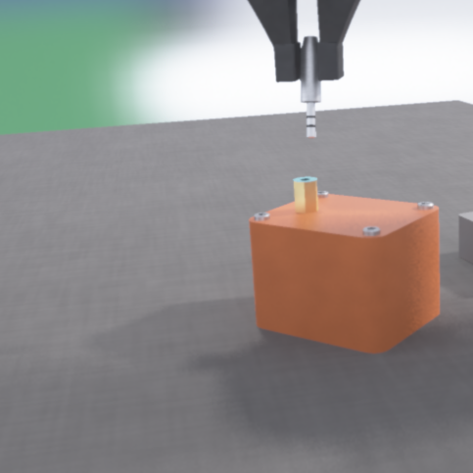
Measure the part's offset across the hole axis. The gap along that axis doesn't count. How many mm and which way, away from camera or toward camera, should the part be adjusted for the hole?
4.7 mm away from the camera.

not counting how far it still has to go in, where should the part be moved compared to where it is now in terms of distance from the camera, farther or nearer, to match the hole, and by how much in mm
farther, 4.7 mm

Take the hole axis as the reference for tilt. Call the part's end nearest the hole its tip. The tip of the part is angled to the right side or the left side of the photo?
It is angled to the left side.

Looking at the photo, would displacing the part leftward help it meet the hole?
Yes

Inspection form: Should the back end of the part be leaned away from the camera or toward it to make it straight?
The back end should be leaned 13.3° toward the camera.

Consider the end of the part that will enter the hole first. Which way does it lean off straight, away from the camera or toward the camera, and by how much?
Toward the camera, 13.3°

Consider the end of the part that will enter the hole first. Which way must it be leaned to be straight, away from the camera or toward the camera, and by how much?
Away from the camera, 13.3°
